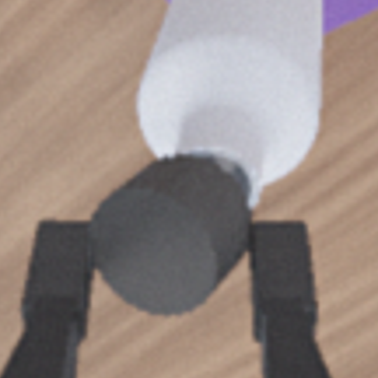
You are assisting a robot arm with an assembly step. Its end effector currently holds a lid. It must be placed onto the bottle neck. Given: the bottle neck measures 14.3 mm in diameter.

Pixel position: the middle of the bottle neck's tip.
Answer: (213, 187)
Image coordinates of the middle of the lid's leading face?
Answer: (191, 214)
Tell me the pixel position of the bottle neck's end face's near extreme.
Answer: (221, 148)
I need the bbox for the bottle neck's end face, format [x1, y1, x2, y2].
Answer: [166, 147, 259, 224]
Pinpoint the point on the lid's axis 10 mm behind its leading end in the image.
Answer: (160, 244)
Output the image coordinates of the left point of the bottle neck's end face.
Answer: (166, 177)
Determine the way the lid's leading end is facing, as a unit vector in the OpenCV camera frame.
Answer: [0.41, -0.20, 0.89]
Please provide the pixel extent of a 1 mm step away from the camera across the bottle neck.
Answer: 5.3
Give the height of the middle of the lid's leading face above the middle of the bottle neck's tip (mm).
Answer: 8.1 mm
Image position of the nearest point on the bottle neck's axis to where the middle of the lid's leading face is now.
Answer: (206, 219)
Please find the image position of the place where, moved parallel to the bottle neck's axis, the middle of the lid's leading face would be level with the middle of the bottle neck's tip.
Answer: (199, 182)
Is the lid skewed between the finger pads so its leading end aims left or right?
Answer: Right
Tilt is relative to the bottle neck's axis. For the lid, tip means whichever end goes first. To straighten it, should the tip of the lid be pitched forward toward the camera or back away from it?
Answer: The tip should be pitched forward toward the camera.
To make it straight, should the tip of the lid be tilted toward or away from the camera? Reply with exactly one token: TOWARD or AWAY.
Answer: TOWARD
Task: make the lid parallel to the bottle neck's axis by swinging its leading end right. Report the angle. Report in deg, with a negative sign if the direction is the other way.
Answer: -19
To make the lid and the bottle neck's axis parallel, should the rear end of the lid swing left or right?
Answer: Right
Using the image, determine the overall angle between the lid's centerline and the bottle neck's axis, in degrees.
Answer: 20 degrees
